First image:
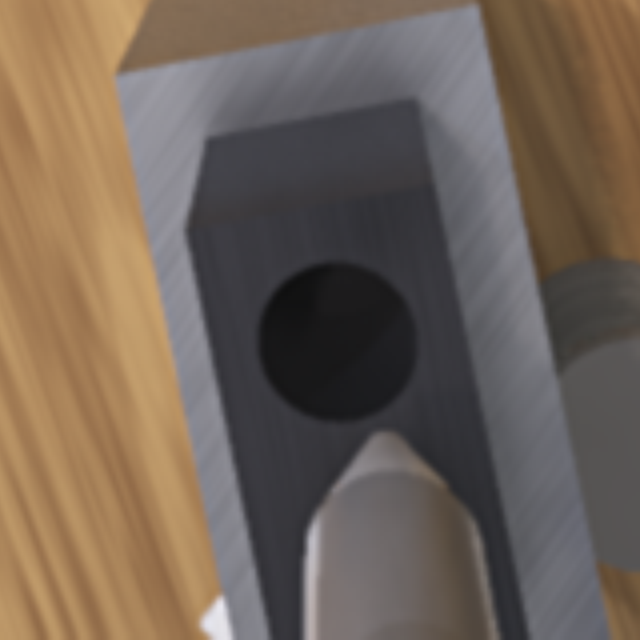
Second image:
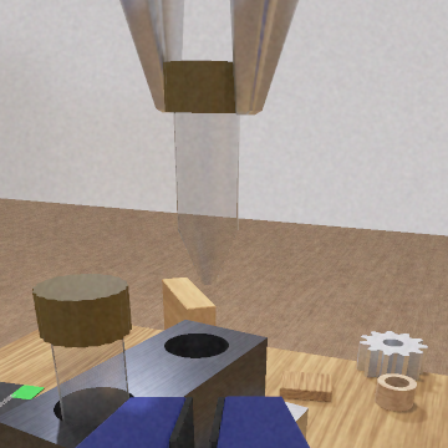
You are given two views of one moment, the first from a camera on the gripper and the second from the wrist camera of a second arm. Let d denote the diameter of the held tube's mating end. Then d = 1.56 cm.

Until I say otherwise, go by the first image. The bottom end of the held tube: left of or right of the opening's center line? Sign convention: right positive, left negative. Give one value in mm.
4.6

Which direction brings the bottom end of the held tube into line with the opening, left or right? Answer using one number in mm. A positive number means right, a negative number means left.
-4.6
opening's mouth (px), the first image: (337, 342)
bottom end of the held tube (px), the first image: (385, 450)
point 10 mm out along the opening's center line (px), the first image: (339, 396)
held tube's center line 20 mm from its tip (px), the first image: (398, 610)
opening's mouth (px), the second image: (196, 345)
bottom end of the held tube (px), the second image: (208, 282)
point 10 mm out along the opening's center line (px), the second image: (195, 312)
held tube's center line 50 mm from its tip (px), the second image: (206, 66)
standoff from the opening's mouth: 19.3 mm
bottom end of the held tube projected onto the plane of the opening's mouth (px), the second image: (209, 348)
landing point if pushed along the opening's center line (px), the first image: (376, 338)
